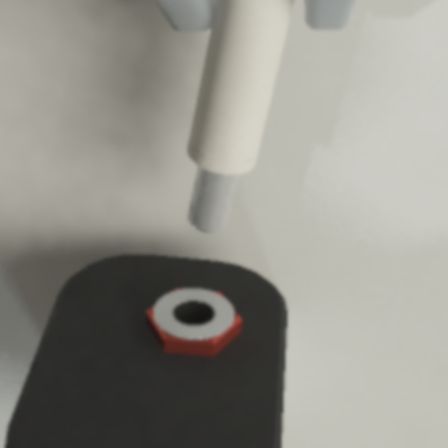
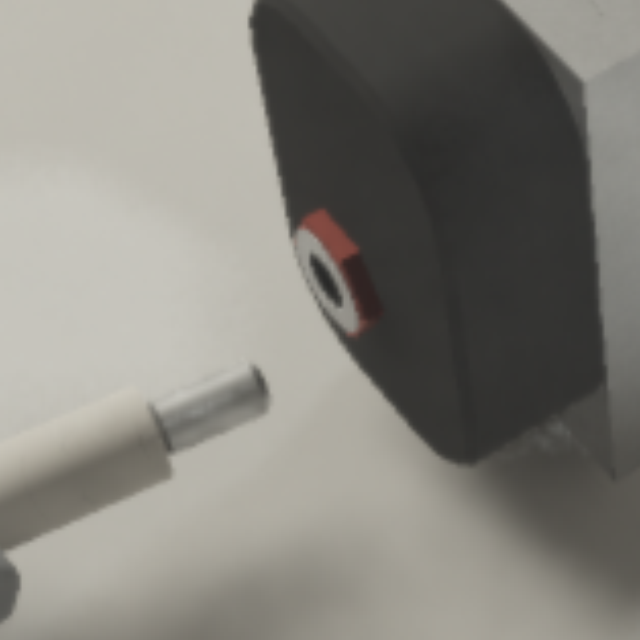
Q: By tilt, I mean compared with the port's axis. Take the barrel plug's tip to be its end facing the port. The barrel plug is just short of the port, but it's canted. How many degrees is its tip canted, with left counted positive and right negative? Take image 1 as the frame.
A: +7°
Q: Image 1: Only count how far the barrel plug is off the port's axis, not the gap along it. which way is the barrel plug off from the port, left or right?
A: right
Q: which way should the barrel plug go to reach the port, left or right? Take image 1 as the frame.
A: left
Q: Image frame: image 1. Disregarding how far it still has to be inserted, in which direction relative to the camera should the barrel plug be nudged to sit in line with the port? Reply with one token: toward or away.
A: toward
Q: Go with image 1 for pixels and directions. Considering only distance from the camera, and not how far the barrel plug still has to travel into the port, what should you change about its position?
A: Move it closer to the camera
